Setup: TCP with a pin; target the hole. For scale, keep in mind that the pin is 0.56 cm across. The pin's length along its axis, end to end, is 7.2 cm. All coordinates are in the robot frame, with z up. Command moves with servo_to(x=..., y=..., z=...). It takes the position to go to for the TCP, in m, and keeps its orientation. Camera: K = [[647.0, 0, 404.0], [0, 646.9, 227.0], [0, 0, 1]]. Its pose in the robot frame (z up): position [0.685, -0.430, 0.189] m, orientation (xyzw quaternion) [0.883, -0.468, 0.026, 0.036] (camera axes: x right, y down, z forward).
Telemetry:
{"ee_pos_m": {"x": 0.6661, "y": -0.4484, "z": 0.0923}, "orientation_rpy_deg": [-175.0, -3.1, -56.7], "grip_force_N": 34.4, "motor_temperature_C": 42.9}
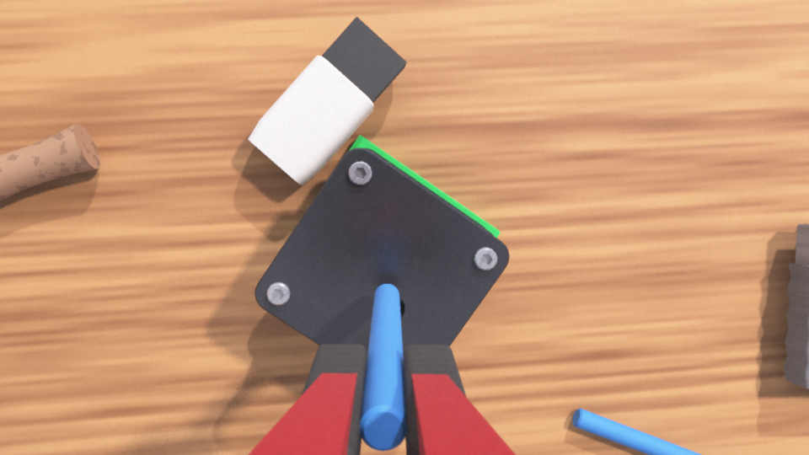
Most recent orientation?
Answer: [-175.0, -3.1, -56.7]
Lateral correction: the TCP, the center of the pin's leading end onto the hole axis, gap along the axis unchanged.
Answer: servo_to(x=0.6627, y=-0.4521, z=0.0920)
